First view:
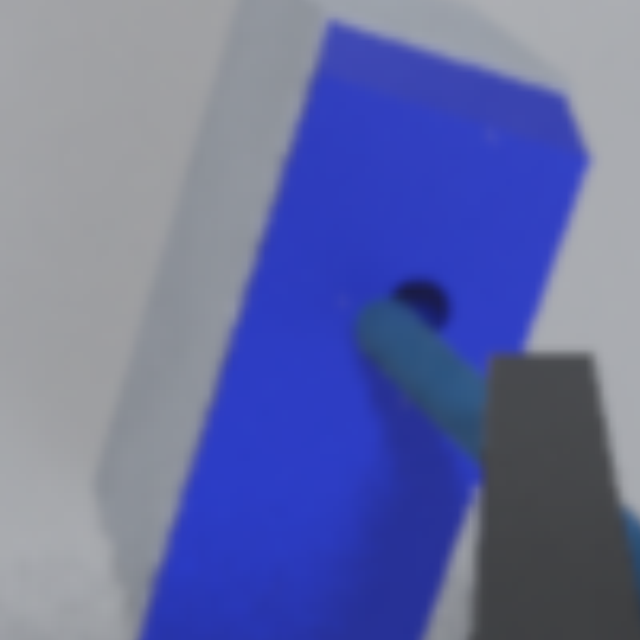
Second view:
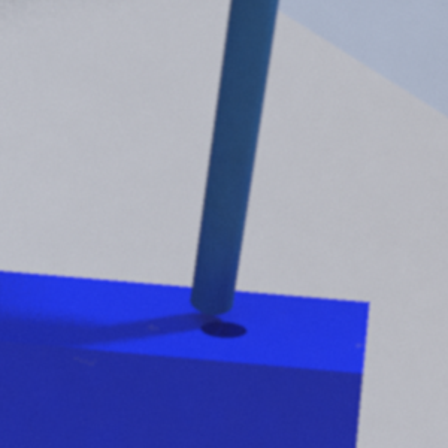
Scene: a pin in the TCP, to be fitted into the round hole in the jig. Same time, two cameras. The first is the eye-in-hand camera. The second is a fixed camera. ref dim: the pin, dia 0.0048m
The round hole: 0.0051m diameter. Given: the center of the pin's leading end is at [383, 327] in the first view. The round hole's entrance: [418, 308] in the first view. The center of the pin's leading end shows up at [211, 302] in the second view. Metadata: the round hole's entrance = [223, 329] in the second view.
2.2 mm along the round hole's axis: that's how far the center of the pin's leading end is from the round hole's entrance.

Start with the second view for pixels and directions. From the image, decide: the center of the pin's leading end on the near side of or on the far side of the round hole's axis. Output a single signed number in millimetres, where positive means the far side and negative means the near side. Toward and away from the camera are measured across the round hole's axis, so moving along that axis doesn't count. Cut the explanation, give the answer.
+2.5
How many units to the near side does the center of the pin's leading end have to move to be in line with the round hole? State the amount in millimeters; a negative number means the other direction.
+2.5
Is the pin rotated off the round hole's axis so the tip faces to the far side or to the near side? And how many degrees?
far side, 15 deg
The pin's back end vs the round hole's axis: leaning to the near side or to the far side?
near side
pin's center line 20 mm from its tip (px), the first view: [461, 402]
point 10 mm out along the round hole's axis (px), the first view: [420, 345]
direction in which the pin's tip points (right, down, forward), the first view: [-0.30, -0.26, 0.92]
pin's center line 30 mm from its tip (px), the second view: [246, 56]
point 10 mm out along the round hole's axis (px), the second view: [229, 241]
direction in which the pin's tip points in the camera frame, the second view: [-0.11, 0.77, 0.63]
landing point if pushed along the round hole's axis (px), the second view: [210, 320]
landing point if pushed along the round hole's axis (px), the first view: [383, 319]
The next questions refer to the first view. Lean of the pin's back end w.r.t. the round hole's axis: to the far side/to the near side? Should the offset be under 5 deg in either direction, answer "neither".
neither
